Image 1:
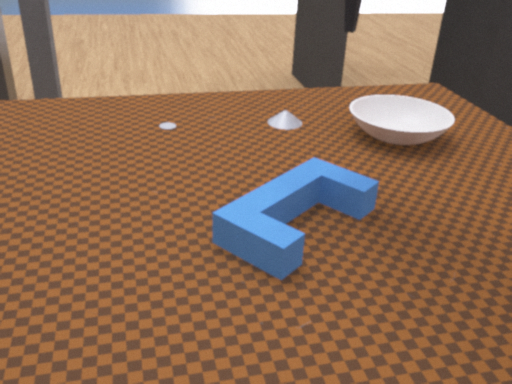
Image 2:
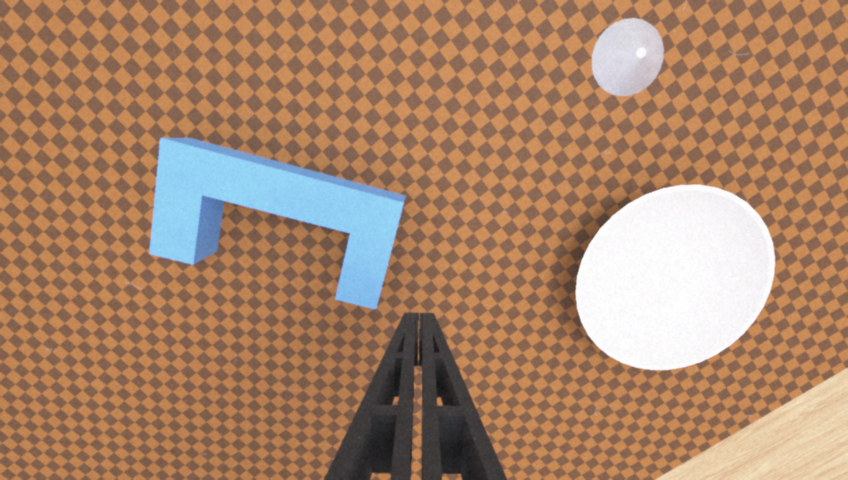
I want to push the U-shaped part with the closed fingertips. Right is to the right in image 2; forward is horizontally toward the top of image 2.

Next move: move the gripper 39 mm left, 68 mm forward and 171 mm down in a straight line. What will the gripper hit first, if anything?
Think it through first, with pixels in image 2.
Path of the gripper's tip: (419, 324) to (364, 119)
Height above the table: 153 mm to -18 mm
After 169 mm, a finger hits the table at (368, 123).
Answer: The table
